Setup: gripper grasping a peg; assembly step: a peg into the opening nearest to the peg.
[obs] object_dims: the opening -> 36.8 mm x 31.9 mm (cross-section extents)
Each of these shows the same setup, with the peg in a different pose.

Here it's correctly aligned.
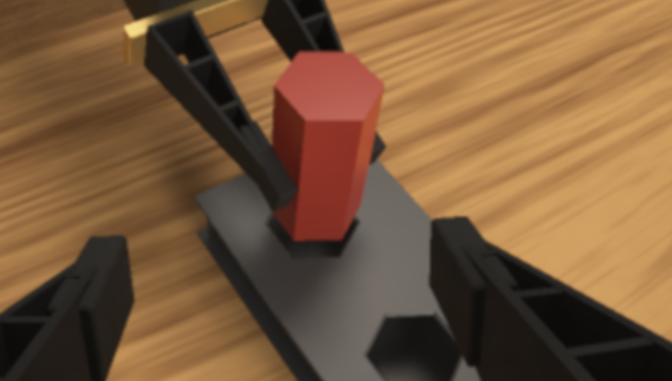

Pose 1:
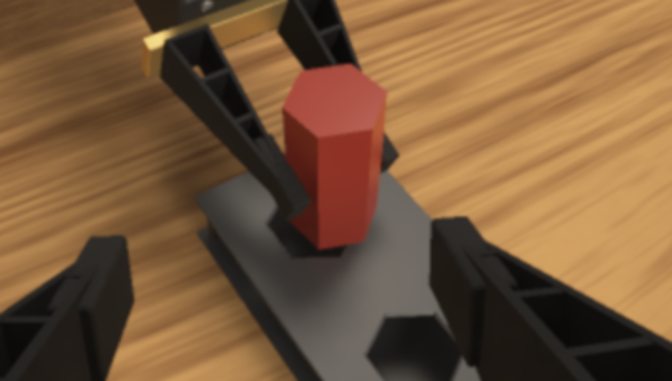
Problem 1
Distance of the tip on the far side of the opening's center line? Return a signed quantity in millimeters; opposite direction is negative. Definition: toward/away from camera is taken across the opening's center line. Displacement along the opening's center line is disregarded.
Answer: +4.7
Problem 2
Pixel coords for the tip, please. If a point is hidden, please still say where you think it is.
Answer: x=333, y=213
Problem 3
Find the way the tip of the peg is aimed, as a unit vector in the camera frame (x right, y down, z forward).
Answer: [0.08, 0.66, 0.74]

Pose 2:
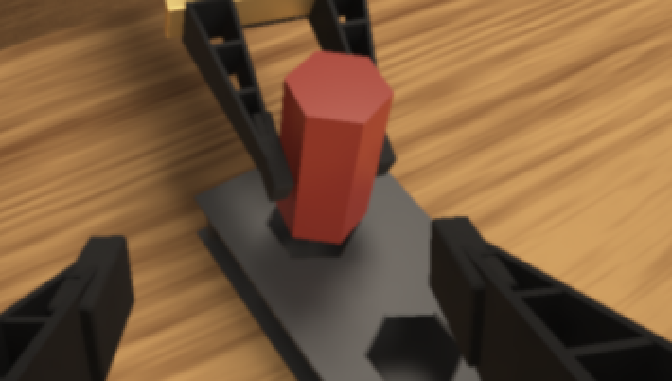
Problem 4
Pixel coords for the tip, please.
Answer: x=320, y=207
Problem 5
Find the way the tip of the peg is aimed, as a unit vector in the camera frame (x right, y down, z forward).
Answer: [-0.02, 0.67, 0.74]

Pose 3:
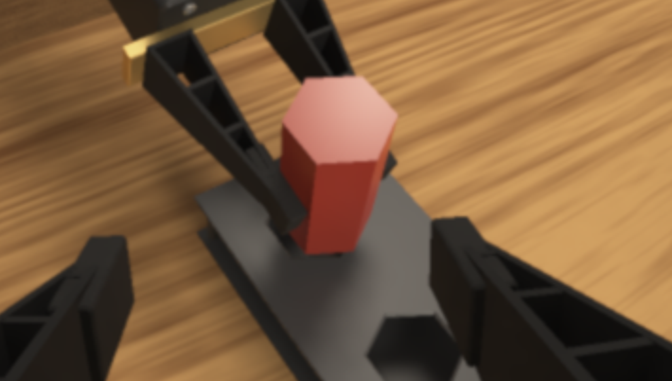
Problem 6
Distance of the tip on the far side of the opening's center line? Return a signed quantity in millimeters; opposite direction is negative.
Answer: -5.1
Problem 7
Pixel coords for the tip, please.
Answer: x=325, y=215
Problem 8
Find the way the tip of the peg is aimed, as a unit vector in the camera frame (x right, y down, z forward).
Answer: [0.02, 0.55, 0.84]
